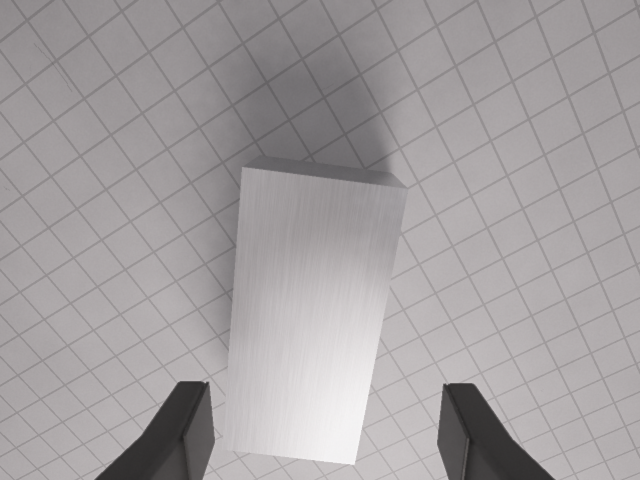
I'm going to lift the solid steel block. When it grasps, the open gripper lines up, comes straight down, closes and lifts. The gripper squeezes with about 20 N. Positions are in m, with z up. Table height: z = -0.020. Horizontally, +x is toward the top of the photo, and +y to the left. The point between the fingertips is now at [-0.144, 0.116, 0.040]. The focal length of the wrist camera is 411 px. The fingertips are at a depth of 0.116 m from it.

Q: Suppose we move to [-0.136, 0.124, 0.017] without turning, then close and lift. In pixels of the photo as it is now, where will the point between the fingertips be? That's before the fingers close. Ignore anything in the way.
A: [301, 344]

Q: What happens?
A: The fingers miss it, and close on air.

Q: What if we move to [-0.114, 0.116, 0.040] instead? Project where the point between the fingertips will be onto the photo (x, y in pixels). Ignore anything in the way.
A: [326, 318]

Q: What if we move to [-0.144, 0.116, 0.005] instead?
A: [325, 345]
